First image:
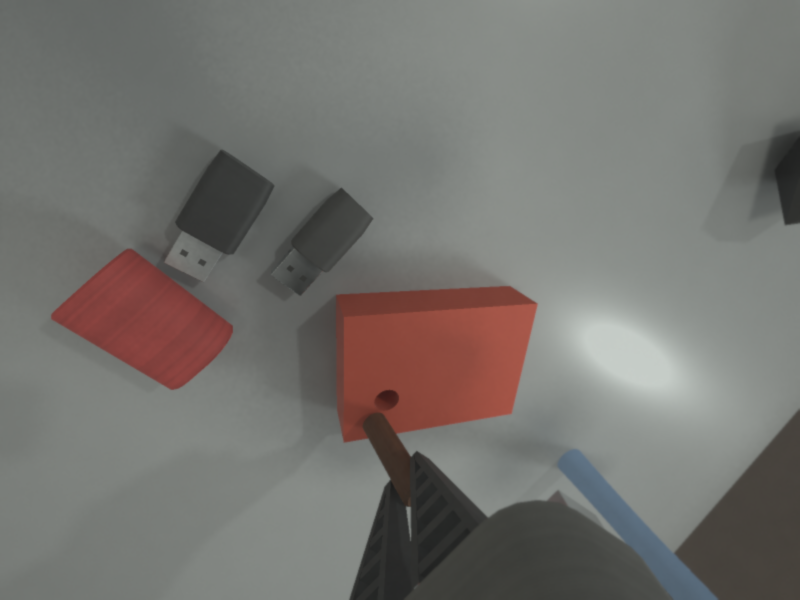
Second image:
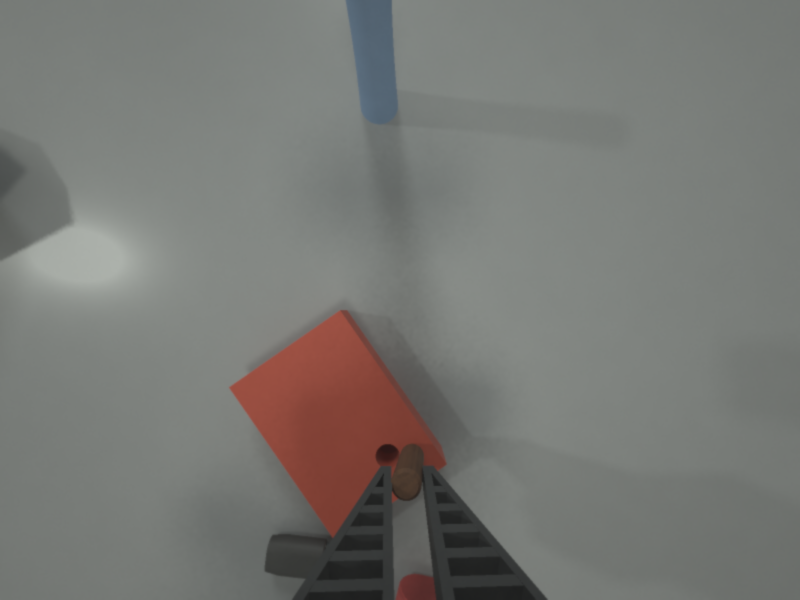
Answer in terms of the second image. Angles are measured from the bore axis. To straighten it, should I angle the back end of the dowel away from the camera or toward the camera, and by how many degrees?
Away from the camera, 9 degrees
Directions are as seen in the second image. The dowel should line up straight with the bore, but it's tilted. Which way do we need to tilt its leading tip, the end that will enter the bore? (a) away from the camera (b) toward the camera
b
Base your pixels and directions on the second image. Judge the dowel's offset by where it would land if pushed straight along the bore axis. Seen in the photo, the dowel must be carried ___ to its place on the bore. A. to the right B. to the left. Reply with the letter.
B
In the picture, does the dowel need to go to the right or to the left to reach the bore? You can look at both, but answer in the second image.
It needs to go to the left.
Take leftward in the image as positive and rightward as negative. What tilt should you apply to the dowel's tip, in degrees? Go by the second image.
5°
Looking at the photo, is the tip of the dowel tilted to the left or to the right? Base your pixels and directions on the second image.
To the right.
